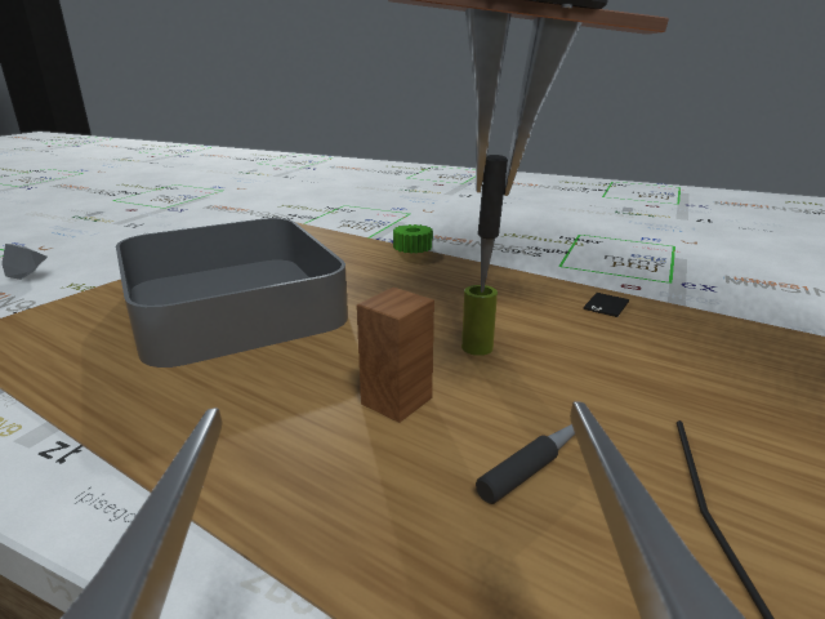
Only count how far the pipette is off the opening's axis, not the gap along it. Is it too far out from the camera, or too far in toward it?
Too far in toward the camera, 7.8 mm.

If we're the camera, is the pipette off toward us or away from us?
toward us

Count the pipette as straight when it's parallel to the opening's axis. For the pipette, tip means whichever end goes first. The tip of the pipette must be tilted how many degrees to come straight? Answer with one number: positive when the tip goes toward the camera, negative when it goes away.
+3°

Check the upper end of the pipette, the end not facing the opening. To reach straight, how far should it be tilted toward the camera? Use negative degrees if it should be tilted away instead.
-3°

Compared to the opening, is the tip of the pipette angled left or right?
Left.

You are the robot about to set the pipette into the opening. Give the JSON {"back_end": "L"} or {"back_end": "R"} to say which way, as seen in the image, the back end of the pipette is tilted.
{"back_end": "R"}

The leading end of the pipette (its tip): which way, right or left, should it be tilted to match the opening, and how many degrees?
Right, 2°
